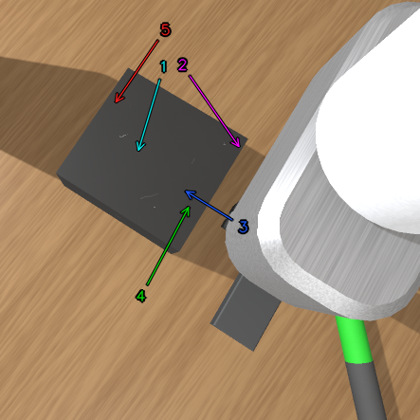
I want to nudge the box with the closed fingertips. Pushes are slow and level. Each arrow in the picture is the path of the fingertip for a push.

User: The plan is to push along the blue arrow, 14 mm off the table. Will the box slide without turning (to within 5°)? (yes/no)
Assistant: yes
